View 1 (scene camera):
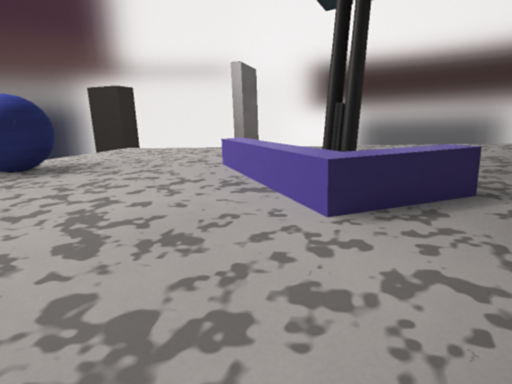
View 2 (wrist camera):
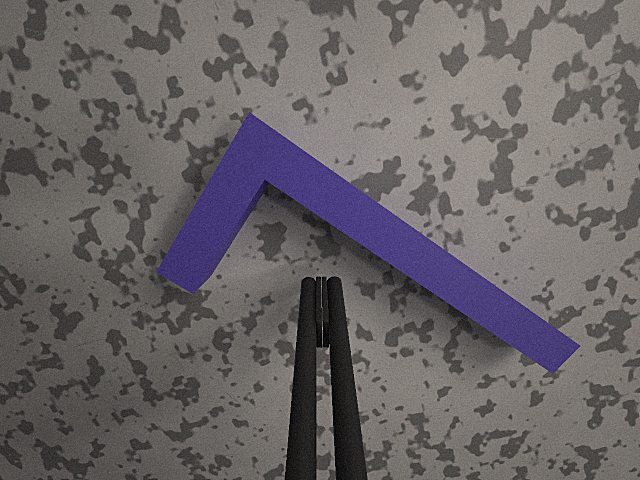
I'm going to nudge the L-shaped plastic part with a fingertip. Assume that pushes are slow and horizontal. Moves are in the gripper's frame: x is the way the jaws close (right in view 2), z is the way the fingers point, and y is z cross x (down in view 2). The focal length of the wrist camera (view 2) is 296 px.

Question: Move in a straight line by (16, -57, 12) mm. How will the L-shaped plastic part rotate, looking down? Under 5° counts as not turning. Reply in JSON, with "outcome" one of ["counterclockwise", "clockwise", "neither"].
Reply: {"outcome": "clockwise"}

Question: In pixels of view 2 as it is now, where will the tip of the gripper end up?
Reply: (365, 131)

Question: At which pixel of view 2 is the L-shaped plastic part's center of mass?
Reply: (362, 243)
